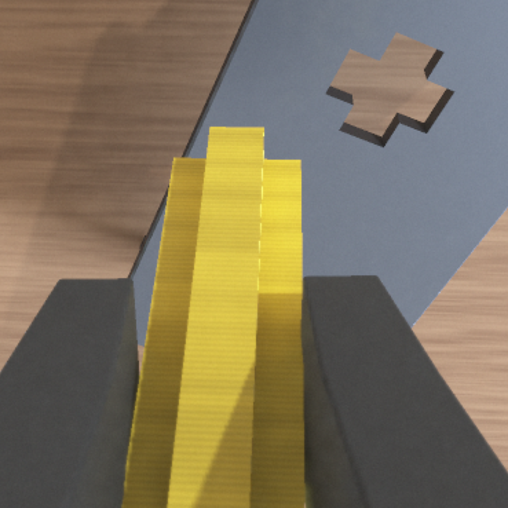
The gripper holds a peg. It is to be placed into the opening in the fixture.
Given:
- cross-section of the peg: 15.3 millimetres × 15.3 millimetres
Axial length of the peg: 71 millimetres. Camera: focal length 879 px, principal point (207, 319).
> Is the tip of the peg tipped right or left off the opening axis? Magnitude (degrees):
2° right
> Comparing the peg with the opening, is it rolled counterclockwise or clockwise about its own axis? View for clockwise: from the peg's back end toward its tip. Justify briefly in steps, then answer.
Across its tip, its midline runs from (175, 178) to (299, 181)
Matched to the opening, that would run from (178, 158) to (293, 200)
So it's rolled about 23° counterclockwise
So: counterclockwise
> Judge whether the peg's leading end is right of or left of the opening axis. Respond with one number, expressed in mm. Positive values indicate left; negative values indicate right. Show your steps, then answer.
Tip at (237, 179), opening at (389, 92)
Gap along the axis ≈ 21.8 mm
Pushed straight in, it lands at (240, 89)
Its miss has a component of 148.7 px left
Scale that way ≈ 7.23 px/mm
Offset = 148.7 / 7.23 = 20.6 mm
So: 20.6
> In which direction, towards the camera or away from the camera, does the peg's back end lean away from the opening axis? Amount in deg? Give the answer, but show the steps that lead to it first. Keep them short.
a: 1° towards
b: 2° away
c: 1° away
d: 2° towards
Tip at (237, 179)
30 mm back along its center line: (224, 366)
If it were straight, that would be at (230, 357)
The difference has a component of 9.3 px away from the camera
At about 7.09 px/mm, that's 9.3 / 7.09 = 1.3 mm
Its back end leans asin(1.3 / 30) = 2° that way, so its tip points towards the camera
So: b
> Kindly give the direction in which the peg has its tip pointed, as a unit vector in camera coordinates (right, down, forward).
[0.07, -0.73, 0.68]
